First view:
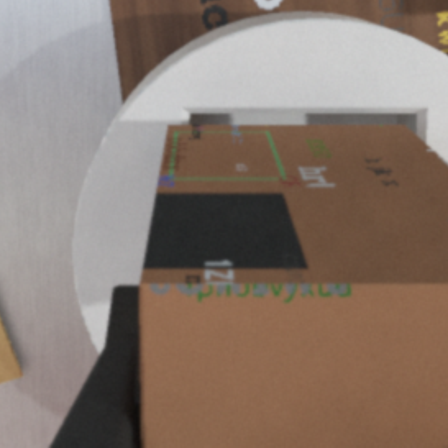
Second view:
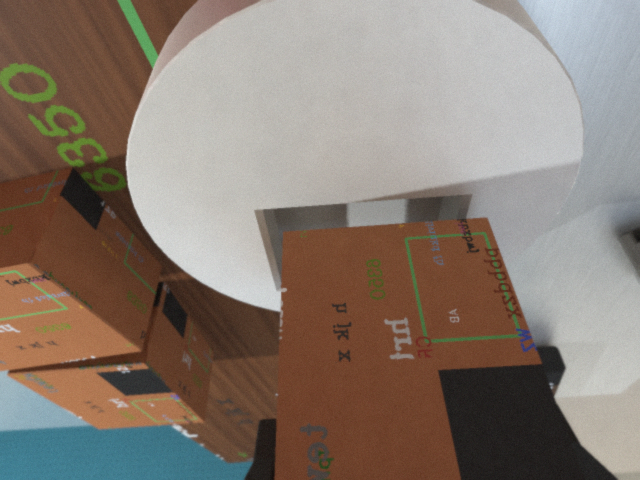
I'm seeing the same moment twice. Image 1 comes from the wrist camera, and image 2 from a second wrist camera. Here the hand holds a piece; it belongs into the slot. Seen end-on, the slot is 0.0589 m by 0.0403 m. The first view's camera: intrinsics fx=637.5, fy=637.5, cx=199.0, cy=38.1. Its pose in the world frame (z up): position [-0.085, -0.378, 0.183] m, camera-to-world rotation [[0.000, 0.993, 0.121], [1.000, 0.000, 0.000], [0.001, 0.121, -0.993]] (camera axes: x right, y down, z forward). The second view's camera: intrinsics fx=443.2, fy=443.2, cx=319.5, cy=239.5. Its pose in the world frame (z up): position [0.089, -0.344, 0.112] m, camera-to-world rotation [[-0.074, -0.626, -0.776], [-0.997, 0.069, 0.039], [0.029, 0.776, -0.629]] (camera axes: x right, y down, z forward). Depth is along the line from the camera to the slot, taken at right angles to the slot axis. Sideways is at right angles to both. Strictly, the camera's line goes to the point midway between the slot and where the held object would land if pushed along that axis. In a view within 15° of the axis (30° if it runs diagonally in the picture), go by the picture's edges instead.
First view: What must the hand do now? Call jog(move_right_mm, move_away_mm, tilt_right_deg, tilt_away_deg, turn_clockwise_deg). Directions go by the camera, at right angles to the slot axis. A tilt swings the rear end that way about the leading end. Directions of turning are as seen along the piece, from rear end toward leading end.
jog(5.2, 2.2, 0, -1, 0)
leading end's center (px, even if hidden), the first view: [284, 200]
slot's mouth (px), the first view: [302, 191]
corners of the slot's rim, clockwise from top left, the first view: [188, 114], [419, 114], [413, 264], [189, 264]
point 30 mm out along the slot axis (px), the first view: [325, 241]
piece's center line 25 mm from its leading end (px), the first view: [300, 247]
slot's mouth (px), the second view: [362, 249]
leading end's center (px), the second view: [381, 264]
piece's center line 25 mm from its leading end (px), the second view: [392, 335]
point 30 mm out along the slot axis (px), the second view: [371, 332]
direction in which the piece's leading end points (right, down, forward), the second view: [-0.03, -0.76, 0.65]
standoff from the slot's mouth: 6.6 mm
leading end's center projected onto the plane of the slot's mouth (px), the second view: [379, 248]
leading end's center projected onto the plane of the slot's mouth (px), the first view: [281, 190]
